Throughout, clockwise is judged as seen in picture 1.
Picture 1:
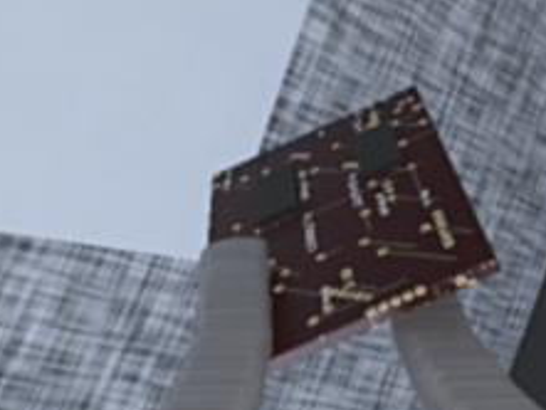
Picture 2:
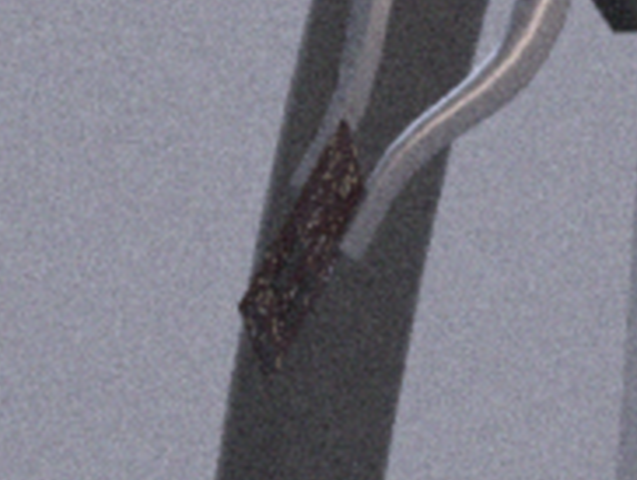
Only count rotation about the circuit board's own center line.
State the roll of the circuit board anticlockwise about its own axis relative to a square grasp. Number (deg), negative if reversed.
24
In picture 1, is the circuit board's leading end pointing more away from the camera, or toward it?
Away
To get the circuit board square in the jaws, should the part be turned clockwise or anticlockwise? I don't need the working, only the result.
Clockwise
